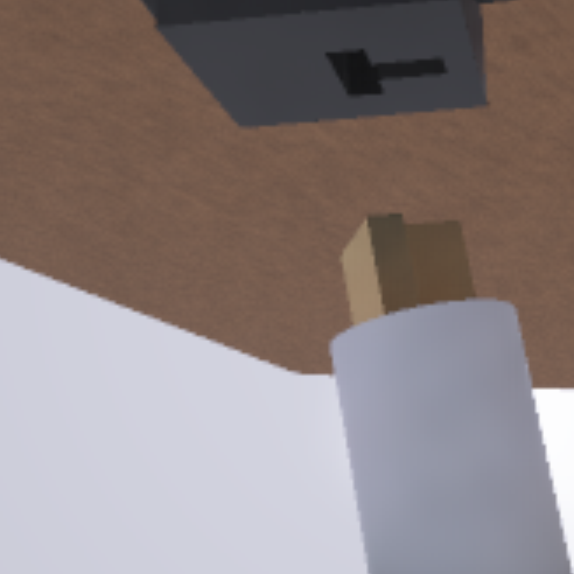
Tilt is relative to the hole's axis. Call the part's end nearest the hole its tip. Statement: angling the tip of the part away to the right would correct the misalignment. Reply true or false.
true
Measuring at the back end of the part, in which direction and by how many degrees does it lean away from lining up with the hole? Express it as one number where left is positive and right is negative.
-8°
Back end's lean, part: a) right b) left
a
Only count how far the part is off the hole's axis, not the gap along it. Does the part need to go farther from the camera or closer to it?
Closer to the camera, by 2.7 mm.
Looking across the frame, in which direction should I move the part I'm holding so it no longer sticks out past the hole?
To the left.
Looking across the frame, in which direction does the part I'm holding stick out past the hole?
To the right.
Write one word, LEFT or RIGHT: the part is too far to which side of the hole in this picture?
RIGHT
